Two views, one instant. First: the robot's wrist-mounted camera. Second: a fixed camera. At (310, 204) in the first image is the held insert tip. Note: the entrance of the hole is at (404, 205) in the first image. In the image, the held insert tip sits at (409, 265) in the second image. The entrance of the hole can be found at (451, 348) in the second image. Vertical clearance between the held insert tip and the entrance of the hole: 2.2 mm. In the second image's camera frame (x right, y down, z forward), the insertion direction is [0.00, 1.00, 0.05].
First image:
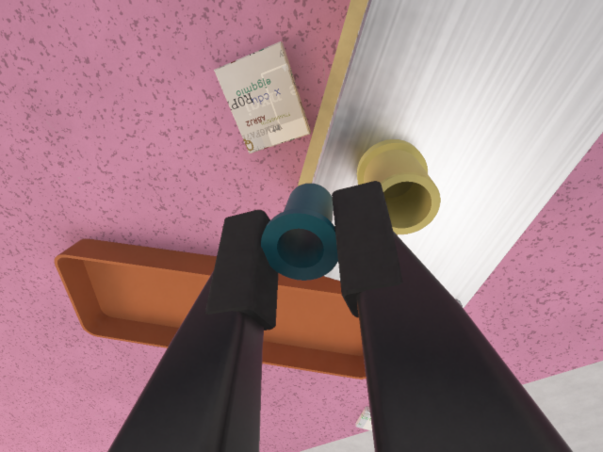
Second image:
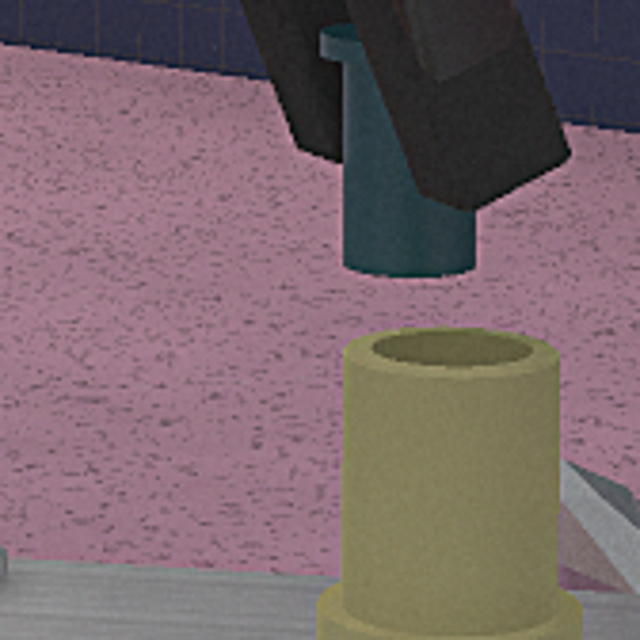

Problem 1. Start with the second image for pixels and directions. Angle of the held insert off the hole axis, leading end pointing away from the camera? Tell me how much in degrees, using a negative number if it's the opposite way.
0
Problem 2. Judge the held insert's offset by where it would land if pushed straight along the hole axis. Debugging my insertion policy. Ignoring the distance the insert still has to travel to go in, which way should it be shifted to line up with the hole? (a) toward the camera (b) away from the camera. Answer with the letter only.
a
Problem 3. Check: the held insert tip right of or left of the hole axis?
left
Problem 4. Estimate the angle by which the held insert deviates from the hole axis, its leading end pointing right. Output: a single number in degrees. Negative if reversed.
0
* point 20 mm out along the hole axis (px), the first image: (422, 248)
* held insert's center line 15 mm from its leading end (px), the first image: (303, 233)
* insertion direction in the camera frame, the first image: [0.12, -0.49, 0.86]
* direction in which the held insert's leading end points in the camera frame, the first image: [0.13, -0.49, 0.86]
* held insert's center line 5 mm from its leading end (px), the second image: (409, 209)
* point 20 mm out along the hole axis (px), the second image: (453, 109)
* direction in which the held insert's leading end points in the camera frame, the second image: [0.00, 1.00, 0.05]
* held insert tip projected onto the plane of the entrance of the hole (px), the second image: (409, 289)
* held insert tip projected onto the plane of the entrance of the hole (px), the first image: (311, 200)
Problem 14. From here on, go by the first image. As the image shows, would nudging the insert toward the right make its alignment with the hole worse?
No
